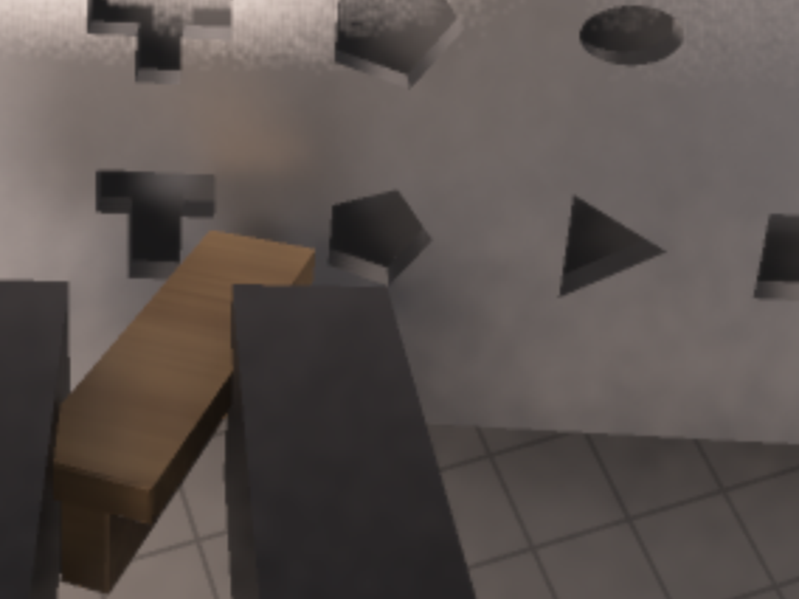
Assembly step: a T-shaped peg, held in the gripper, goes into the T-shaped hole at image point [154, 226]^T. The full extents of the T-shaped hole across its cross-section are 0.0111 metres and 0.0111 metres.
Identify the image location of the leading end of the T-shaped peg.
[260, 287]
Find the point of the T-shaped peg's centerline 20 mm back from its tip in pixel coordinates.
[181, 397]
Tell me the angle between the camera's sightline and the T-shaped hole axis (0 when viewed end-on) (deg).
25.5 degrees
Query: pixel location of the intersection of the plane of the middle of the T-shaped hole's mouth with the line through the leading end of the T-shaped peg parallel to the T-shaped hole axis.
[261, 248]
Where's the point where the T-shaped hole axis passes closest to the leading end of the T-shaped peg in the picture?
[148, 264]
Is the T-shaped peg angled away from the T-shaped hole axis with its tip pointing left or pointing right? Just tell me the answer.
right
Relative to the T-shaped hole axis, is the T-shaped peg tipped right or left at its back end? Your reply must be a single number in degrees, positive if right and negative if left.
-17.1
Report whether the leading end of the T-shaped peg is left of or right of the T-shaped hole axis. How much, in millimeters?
right, 10.2 mm
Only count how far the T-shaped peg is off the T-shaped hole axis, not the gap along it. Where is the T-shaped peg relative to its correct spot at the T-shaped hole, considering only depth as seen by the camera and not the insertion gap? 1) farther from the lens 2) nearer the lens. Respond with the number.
1
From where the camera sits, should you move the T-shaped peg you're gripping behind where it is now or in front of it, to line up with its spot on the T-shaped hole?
In front
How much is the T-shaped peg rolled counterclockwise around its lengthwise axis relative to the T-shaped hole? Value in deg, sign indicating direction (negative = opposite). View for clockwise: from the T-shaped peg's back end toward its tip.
0.0
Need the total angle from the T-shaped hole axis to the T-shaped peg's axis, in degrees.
17.1 degrees
